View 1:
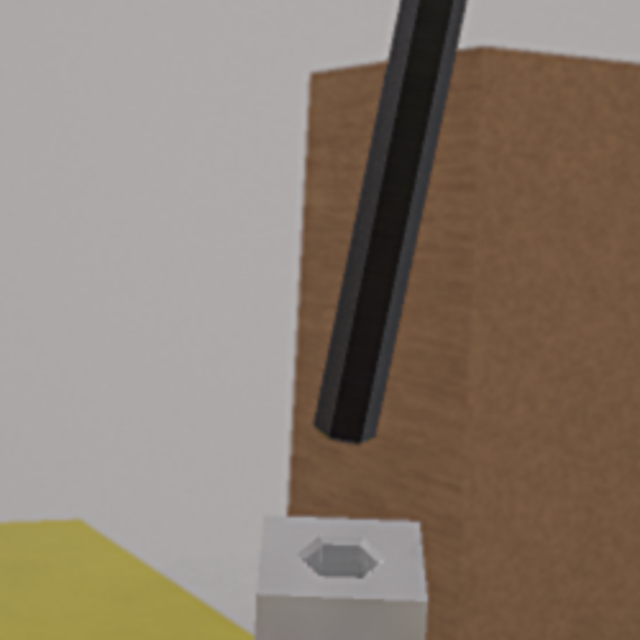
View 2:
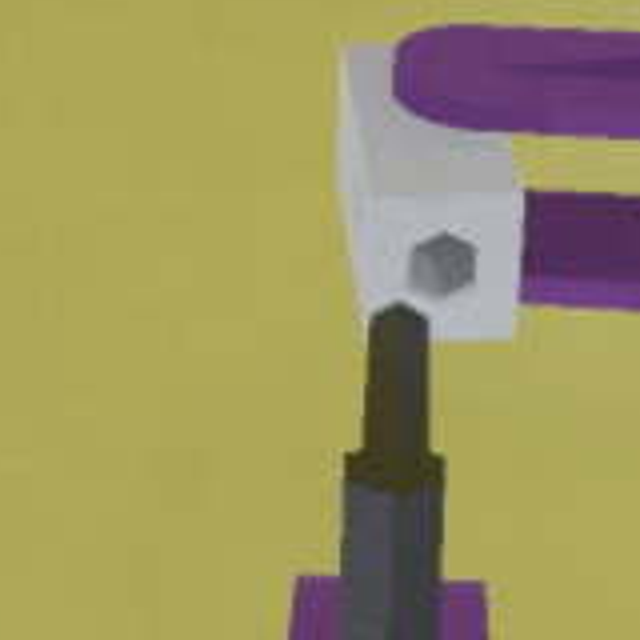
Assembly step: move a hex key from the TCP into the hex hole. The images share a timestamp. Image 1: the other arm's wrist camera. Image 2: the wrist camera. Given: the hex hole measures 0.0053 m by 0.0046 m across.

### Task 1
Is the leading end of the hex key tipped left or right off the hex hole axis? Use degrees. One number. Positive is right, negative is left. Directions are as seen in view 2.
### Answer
5
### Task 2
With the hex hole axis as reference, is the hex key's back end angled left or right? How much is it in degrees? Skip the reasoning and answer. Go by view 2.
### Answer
Left, 5°
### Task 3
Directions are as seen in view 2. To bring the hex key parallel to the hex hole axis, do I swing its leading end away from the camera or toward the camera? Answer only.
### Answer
Toward
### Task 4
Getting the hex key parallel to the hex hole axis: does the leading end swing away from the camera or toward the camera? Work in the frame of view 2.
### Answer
Toward
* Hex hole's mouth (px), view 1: (341, 556)
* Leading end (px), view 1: (343, 434)
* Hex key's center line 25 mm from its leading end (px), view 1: (415, 88)
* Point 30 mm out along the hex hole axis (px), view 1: (363, 137)
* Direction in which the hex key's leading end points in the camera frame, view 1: [-0.20, 0.97, 0.11]
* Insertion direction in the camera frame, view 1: [-0.04, 0.97, 0.25]
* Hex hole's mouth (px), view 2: (444, 267)
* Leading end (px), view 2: (399, 331)
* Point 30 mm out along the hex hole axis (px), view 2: (512, 553)
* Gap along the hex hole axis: 7.3 mm
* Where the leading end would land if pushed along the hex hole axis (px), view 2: (387, 271)
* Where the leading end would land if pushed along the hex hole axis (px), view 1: (338, 528)
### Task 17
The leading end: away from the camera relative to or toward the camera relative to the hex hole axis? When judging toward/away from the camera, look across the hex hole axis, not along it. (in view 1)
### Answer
Away
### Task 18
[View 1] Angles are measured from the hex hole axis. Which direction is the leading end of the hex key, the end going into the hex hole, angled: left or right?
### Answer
left
